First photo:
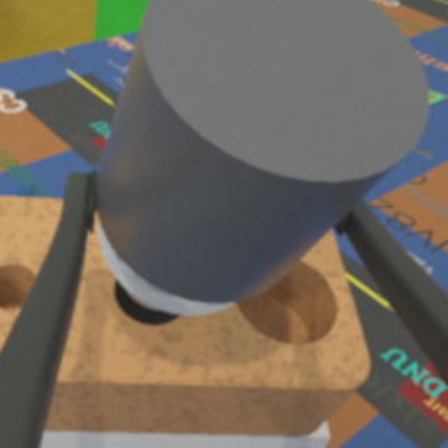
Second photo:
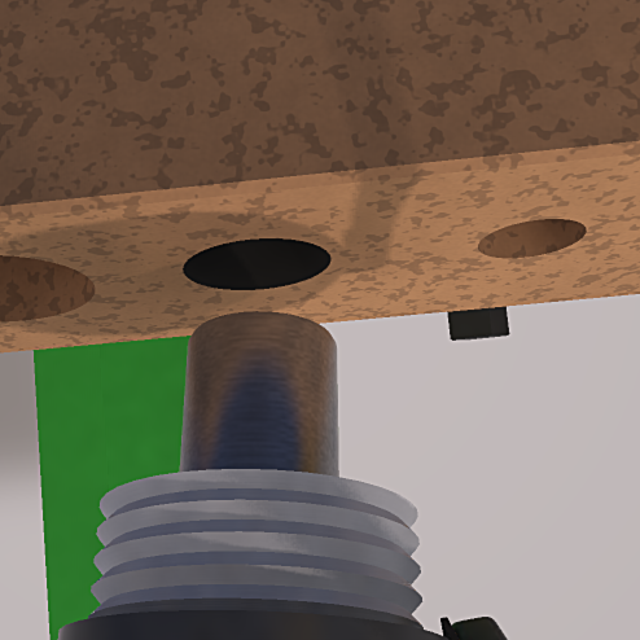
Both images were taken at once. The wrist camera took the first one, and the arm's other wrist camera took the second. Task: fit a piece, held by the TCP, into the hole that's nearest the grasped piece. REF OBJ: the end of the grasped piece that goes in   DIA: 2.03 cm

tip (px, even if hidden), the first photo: (157, 274)
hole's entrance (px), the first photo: (151, 291)
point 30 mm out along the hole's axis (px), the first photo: (168, 228)
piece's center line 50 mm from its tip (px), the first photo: (217, 174)
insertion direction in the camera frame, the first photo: [-0.09, 0.63, 0.77]
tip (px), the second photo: (262, 341)
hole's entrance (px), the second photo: (257, 266)
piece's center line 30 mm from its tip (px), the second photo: (256, 567)
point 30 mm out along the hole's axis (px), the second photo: (273, 479)
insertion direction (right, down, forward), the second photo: [-0.07, -0.93, 0.36]
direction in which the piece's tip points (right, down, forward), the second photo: [0.03, -0.87, 0.49]
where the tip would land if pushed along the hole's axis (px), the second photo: (256, 261)
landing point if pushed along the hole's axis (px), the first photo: (151, 297)
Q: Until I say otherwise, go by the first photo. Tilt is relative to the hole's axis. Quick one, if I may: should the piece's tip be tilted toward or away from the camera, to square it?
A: Toward
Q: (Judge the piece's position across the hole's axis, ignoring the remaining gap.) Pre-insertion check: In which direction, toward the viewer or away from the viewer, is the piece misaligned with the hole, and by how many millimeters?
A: Toward the viewer, 1.8 mm
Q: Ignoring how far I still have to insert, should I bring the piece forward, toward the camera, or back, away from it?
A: I should bring it back.
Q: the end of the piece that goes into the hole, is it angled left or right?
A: left
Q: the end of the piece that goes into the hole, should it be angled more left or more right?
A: right
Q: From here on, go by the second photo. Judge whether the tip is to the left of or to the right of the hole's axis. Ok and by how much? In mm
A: left, 0.1 mm
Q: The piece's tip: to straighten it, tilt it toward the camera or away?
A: Toward, by 8°.
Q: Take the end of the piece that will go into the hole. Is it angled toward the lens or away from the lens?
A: Away from the lens
